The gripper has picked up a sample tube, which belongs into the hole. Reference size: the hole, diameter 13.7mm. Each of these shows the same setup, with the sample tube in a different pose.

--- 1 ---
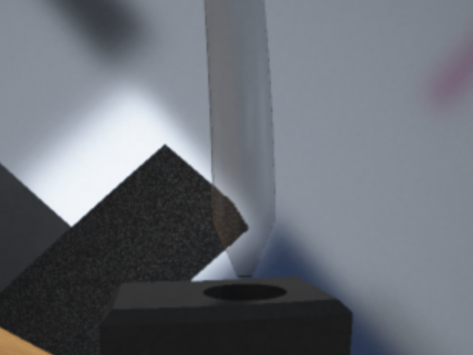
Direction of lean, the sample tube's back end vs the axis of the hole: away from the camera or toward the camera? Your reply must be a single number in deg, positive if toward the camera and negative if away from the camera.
0
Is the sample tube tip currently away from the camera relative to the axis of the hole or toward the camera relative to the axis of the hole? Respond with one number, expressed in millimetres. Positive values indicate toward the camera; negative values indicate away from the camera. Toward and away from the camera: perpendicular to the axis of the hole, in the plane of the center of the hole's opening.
0.0
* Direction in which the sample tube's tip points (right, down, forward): [0.03, 1.00, 0.07]

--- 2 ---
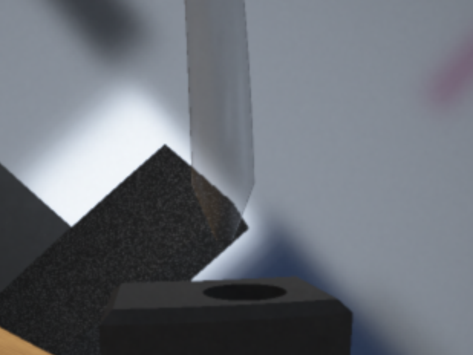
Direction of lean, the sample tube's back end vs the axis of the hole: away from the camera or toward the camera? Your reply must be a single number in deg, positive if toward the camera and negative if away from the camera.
0
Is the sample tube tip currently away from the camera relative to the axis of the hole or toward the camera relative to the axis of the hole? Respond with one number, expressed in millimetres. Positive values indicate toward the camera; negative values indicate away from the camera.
-0.1
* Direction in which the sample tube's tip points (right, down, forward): [0.03, 1.00, 0.07]
